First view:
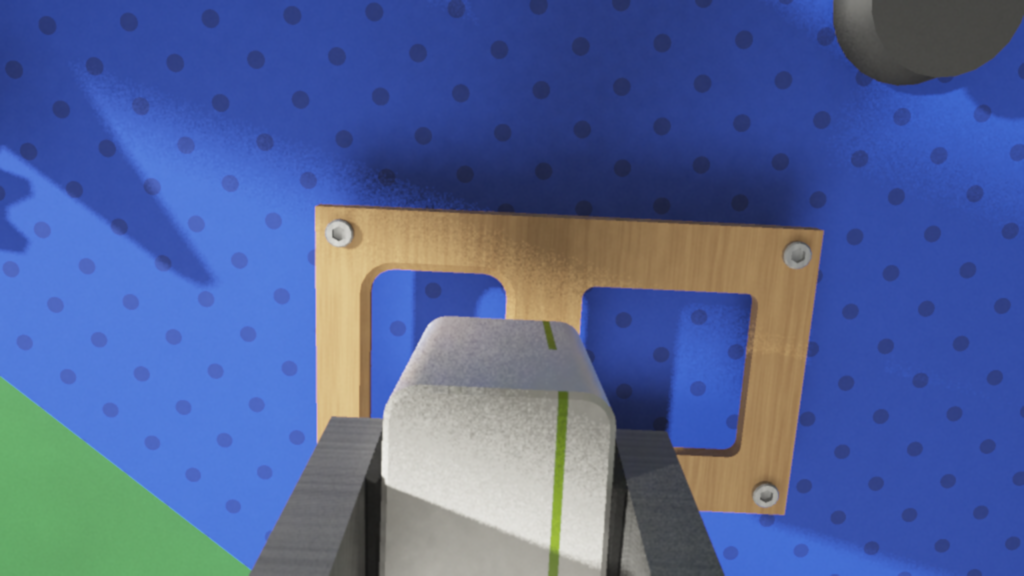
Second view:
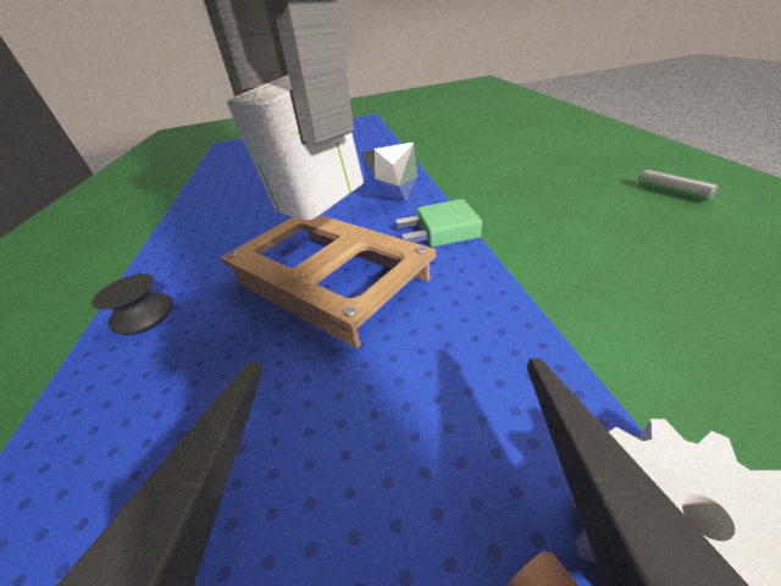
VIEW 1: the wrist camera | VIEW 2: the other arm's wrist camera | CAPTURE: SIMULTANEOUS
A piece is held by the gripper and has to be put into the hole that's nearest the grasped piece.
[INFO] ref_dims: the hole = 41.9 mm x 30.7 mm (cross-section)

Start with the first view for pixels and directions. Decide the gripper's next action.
Swing the piece's rear end 5° farther from the camera, pivoting on its leading end. Shift the piece 14.6 mm left and 3.6 mm farther from the camera. Then push it straight in.
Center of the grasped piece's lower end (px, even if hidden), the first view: (498, 424)
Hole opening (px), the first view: (435, 363)
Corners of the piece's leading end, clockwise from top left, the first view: (428, 318), (577, 325), (565, 526), (422, 520)
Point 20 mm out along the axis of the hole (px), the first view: (426, 394)
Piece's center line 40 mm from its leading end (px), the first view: (495, 518)
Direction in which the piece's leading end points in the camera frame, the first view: [-0.01, -0.15, 0.99]
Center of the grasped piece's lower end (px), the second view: (320, 196)
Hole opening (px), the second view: (358, 267)
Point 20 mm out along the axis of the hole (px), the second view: (351, 234)
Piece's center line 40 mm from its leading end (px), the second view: (289, 107)
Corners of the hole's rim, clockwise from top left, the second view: (310, 279), (363, 241), (404, 255), (352, 298)
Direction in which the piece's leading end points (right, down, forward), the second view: [0.17, 0.71, 0.68]
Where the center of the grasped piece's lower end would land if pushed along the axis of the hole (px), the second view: (336, 261)
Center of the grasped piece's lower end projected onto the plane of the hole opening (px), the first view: (501, 359)
